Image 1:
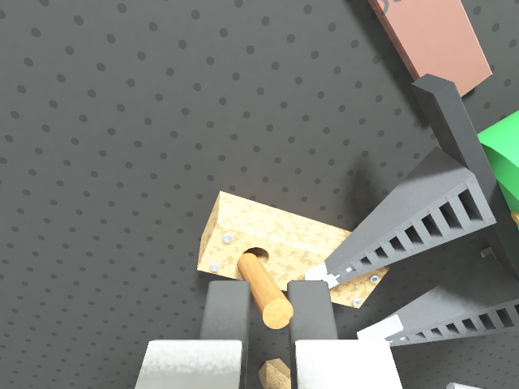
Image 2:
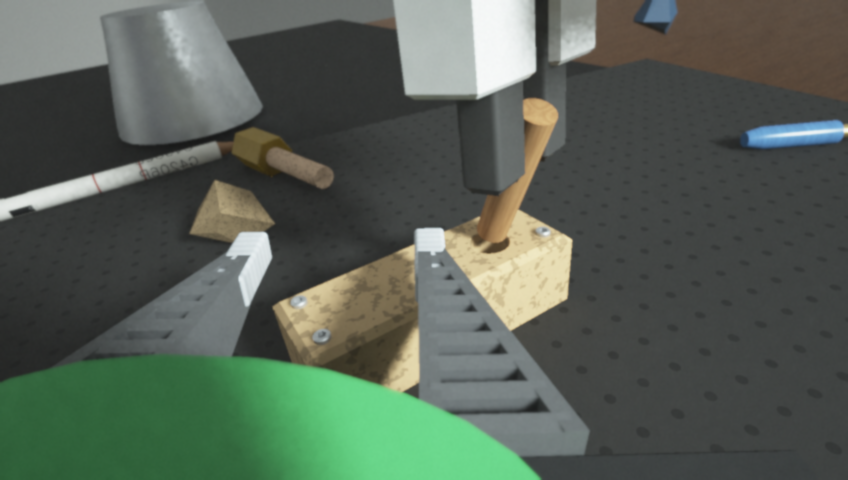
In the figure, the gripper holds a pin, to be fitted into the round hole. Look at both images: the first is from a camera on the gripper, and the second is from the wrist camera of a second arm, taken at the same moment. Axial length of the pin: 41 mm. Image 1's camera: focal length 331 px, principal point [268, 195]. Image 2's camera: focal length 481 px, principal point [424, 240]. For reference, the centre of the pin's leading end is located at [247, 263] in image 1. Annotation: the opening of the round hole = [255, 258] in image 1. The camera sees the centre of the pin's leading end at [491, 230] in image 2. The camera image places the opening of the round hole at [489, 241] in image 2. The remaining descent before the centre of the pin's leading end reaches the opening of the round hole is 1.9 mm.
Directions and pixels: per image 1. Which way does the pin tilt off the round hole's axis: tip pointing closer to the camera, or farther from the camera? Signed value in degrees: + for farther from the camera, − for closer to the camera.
22

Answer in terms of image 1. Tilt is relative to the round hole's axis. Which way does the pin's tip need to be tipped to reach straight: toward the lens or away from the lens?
Toward the lens, by 22°.

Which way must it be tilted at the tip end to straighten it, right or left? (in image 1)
right

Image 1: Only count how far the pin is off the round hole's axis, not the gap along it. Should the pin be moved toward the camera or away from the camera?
toward the camera

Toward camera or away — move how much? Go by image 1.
1 mm toward the camera.

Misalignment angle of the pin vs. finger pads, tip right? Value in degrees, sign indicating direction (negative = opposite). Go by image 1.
-15
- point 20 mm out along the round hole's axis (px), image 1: [258, 298]
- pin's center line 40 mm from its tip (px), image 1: [277, 312]
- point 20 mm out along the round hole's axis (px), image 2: [487, 175]
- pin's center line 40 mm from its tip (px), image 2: [536, 114]
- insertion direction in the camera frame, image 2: [0.10, 0.84, 0.54]
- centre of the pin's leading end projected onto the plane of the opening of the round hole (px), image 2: [492, 235]
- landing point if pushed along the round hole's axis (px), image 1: [247, 260]

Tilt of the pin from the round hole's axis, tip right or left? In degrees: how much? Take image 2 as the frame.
left, 14°

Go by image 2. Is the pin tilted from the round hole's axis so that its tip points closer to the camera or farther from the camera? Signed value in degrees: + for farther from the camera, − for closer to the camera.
20
